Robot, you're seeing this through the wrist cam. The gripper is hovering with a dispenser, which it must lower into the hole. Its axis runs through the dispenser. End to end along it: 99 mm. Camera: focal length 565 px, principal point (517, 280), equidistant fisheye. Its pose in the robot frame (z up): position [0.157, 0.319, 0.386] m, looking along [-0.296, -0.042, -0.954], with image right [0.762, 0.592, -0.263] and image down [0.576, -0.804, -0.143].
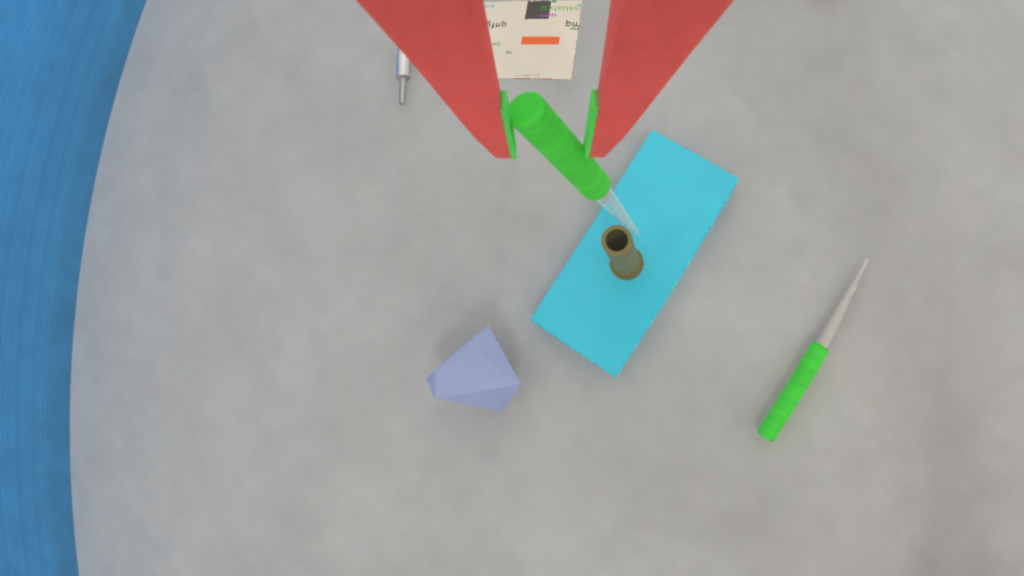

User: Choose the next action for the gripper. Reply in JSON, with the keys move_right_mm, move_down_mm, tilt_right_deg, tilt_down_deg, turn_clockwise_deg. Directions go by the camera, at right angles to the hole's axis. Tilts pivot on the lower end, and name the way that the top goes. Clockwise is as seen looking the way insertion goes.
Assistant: {"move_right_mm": -8.3, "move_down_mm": 1.9, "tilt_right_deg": 11, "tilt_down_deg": 5, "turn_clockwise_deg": 0}
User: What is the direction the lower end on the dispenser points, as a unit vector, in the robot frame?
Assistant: [0.21, 0.05, -0.98]
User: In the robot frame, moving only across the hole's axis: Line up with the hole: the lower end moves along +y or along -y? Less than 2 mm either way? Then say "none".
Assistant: -y
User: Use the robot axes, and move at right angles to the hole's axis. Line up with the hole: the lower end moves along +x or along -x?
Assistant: -x
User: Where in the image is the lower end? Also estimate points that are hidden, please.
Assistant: (637, 233)
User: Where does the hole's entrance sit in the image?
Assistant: (616, 240)
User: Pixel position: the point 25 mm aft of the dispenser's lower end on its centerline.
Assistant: (618, 211)
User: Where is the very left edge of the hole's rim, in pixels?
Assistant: (605, 240)
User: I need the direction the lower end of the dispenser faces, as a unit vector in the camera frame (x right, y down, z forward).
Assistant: [0.45, 0.22, 0.87]
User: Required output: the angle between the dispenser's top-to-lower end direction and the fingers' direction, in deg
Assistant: 24.5
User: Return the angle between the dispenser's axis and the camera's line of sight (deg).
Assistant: 22.9
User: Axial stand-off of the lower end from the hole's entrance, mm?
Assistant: Unclear when looking along the axis: about 0 to 20 mm. A side view would settle it.
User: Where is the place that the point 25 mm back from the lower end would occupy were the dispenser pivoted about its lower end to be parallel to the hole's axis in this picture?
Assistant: (633, 216)
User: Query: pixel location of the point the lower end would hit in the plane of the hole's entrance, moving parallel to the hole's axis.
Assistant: (638, 234)
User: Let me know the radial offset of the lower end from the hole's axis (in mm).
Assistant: 8.5
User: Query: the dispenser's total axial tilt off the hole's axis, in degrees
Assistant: 12.4
